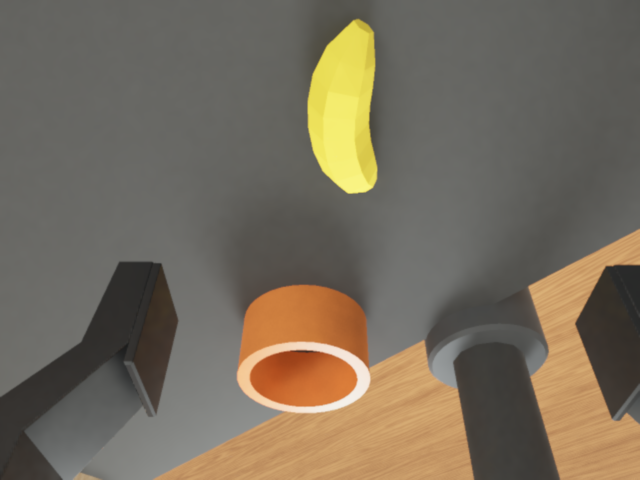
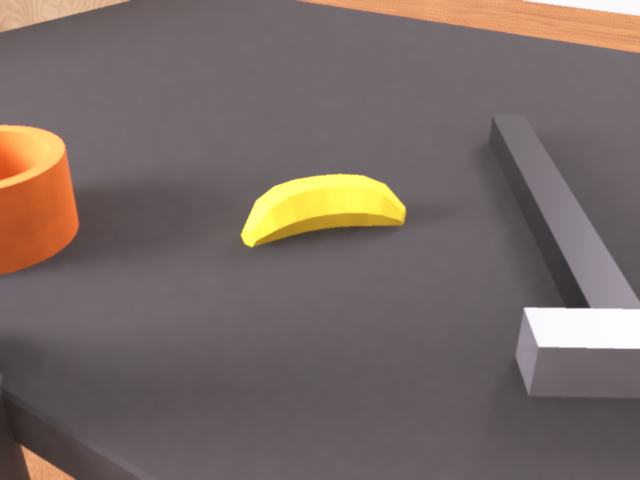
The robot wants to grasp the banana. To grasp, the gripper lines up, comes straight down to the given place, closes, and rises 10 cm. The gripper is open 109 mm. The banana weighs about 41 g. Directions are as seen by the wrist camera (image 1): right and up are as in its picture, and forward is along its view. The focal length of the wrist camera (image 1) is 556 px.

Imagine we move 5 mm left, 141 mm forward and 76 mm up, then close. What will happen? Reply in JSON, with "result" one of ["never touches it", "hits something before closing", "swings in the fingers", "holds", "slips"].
{"result": "holds"}

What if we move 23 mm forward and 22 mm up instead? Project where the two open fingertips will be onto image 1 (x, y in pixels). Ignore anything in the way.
(191, 214) and (551, 216)

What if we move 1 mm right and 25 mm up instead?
(173, 197) and (591, 200)

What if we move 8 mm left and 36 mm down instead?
(138, 429) and (555, 433)

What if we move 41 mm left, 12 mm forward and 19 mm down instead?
(37, 355) and (423, 358)

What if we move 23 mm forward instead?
(191, 285) and (551, 287)

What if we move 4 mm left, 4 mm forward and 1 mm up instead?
(161, 288) and (568, 291)
